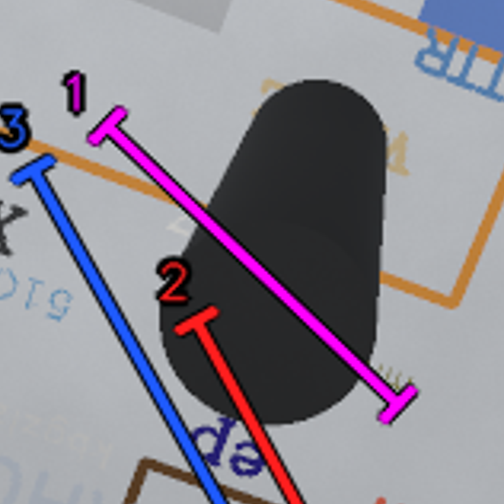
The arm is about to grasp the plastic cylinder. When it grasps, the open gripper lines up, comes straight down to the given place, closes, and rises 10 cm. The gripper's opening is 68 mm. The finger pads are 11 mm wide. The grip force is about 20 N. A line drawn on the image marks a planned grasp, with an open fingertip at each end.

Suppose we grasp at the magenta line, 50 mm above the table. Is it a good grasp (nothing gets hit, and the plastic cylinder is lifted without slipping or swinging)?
Yes
